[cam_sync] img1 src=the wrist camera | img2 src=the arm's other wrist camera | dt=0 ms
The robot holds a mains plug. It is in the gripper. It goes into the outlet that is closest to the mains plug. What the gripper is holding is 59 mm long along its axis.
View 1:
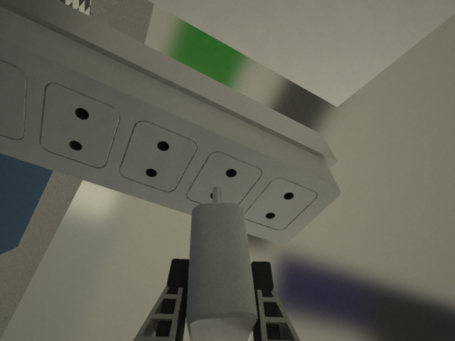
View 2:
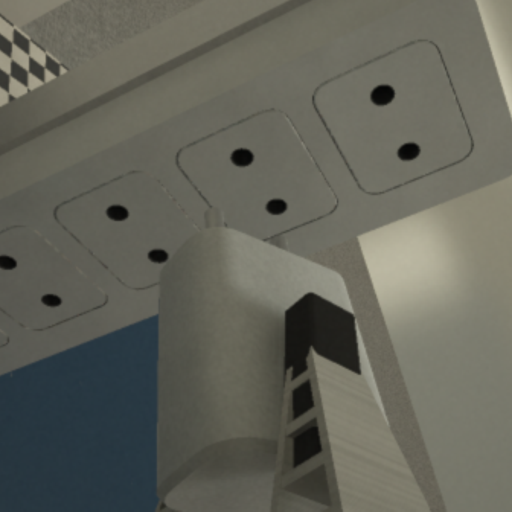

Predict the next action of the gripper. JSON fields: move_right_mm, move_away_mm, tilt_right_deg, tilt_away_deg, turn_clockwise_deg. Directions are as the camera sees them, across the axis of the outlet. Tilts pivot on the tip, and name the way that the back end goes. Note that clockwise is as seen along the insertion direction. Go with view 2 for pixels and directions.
{"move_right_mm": 3.6, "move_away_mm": -1.2, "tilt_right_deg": -6, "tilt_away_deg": -1, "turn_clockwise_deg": 26}
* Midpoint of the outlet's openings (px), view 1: (222, 185)
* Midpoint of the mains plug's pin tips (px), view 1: (216, 201)
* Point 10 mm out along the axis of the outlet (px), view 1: (223, 197)
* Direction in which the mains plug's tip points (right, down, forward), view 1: [-0.05, -0.70, 0.71]
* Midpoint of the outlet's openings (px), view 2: (259, 183)
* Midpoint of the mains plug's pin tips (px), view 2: (246, 226)
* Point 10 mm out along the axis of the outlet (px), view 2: (261, 209)
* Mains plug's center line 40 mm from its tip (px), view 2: (271, 381)
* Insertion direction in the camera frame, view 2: [-0.06, -0.59, 0.81]
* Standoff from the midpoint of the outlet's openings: 15 mm
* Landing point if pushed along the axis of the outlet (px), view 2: (246, 187)
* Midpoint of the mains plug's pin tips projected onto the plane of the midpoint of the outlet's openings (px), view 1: (217, 182)
